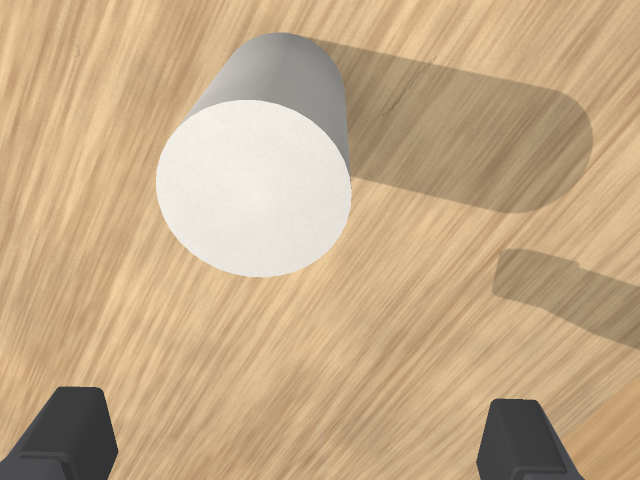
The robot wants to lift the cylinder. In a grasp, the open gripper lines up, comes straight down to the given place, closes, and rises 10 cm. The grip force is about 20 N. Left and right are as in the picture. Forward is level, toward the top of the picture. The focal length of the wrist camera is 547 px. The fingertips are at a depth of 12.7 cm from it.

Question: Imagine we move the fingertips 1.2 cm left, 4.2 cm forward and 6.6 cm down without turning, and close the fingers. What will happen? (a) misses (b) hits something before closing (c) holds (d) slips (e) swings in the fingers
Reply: c
